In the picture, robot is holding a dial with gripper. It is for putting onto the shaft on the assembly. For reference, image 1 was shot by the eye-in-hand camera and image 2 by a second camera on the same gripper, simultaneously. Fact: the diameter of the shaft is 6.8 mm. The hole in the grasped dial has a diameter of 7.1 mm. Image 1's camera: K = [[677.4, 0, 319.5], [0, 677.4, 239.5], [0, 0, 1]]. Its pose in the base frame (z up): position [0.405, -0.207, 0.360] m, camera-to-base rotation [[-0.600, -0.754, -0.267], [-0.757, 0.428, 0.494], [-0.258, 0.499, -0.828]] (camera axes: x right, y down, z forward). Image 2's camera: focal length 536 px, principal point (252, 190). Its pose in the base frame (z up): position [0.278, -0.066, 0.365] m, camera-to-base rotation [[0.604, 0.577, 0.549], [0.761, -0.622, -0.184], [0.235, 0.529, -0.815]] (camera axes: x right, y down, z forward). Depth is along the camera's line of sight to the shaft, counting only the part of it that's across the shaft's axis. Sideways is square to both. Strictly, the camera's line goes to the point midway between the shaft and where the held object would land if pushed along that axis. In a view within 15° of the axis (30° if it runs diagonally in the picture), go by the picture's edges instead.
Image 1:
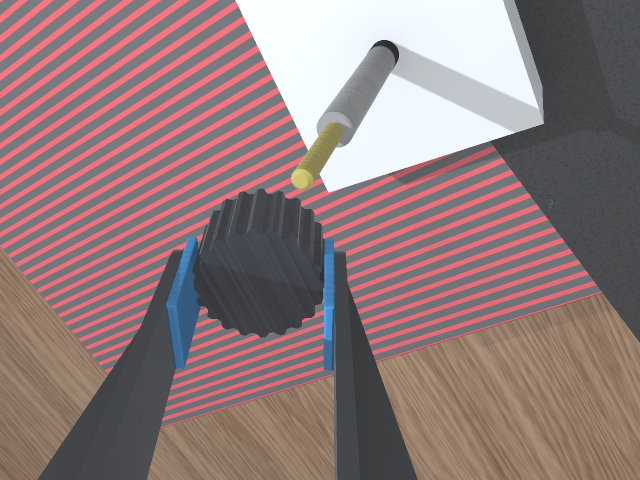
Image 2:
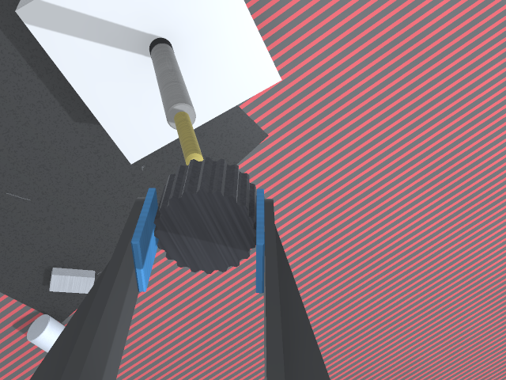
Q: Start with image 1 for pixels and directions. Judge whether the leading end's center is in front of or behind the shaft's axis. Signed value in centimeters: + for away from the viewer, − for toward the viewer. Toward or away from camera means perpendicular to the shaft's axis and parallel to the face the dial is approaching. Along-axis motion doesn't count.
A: 0.32

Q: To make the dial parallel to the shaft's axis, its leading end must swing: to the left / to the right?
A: right

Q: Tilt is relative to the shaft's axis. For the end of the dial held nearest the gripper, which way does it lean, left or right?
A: right

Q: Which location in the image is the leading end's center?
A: (264, 242)

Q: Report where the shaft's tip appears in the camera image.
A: (301, 181)

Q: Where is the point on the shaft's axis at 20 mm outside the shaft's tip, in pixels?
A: (279, 213)

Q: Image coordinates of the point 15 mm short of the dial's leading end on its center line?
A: (259, 276)

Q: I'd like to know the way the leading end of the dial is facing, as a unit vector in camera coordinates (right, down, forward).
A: [0.01, -0.53, 0.85]

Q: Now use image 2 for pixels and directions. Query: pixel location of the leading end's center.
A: (210, 199)

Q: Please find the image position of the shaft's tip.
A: (195, 162)

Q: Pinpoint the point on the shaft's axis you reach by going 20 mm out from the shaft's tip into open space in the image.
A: (203, 191)

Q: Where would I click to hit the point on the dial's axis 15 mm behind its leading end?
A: (206, 226)

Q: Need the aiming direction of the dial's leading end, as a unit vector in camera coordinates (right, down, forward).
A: [0.01, -0.53, 0.85]

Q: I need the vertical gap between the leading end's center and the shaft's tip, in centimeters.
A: 3.01 cm

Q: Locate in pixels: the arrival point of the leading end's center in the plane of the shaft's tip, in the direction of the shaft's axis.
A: (196, 155)

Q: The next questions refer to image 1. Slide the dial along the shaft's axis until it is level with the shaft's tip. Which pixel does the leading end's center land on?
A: (298, 190)
